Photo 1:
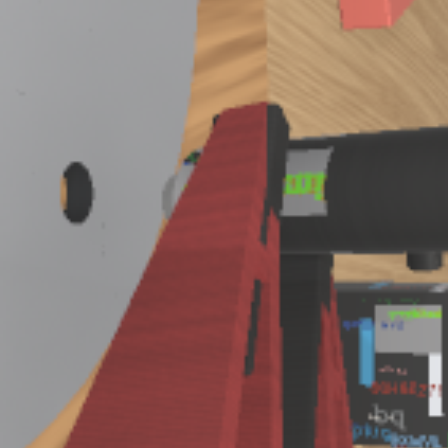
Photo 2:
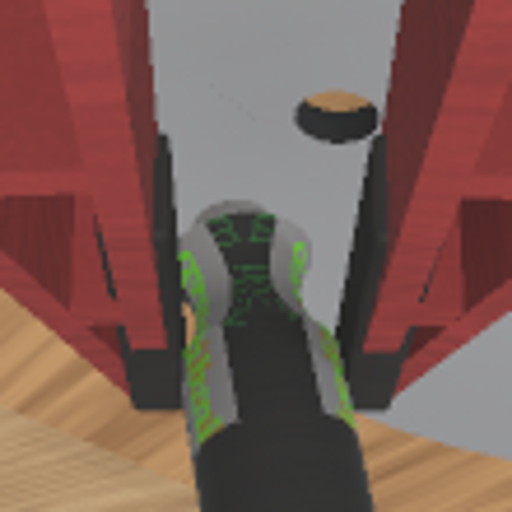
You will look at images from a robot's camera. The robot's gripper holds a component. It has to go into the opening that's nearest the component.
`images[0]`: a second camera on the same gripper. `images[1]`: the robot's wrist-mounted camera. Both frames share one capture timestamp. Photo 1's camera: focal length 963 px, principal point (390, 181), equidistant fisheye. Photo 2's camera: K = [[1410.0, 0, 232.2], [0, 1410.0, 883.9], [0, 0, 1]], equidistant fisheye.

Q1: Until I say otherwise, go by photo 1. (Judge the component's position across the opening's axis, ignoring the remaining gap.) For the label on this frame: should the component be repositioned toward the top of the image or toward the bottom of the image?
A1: Top
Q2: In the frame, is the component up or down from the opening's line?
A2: It's down from the line in the frame.
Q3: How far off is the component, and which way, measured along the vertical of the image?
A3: 1.3 mm toward the bottom
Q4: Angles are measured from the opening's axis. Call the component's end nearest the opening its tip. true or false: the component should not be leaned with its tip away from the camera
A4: true
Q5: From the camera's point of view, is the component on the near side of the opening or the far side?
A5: The far side.
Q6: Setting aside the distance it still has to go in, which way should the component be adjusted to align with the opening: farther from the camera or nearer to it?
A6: Nearer
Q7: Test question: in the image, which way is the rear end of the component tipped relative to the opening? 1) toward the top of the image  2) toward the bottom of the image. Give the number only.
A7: 1
